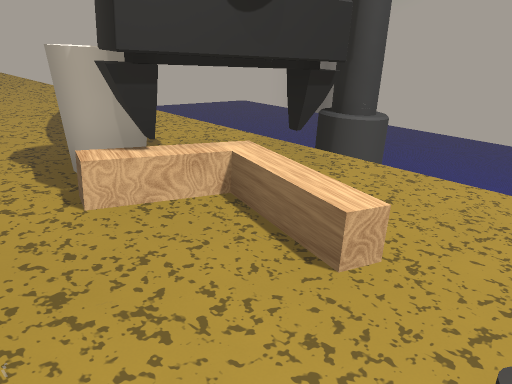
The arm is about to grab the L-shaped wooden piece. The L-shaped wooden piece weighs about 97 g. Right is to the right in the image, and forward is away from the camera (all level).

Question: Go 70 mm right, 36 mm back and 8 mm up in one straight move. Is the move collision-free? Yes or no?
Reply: Yes
